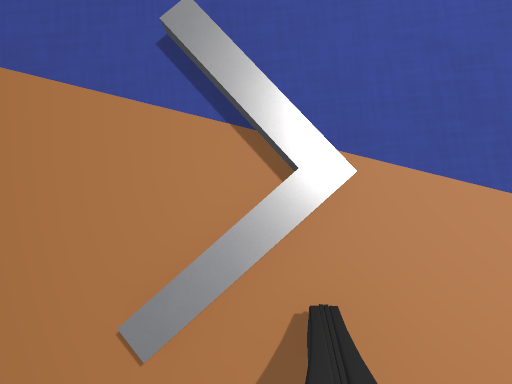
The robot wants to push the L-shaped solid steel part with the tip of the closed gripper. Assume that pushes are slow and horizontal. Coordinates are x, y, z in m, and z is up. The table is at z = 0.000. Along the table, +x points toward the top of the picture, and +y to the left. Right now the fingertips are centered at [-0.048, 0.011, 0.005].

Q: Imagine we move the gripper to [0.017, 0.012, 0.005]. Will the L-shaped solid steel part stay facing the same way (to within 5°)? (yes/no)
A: no

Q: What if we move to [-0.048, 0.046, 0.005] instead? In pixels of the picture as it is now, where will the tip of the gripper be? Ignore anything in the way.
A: [231, 319]

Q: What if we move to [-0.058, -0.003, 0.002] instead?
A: [356, 344]
